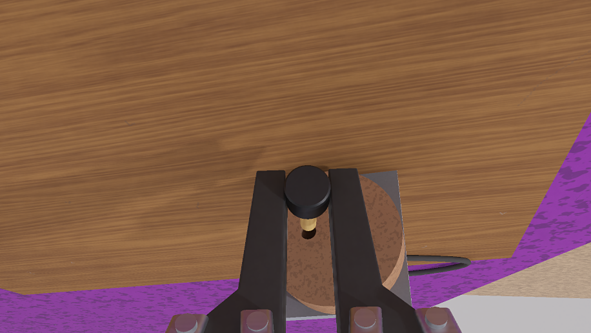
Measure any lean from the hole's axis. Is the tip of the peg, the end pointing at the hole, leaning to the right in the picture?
No

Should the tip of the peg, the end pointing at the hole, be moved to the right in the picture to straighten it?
Yes

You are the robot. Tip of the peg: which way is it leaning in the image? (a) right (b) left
b

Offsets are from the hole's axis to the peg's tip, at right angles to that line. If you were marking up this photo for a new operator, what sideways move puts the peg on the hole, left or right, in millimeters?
Left, 2.0 mm

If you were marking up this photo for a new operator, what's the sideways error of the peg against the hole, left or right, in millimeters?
Right, 2.0 mm

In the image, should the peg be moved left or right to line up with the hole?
Left
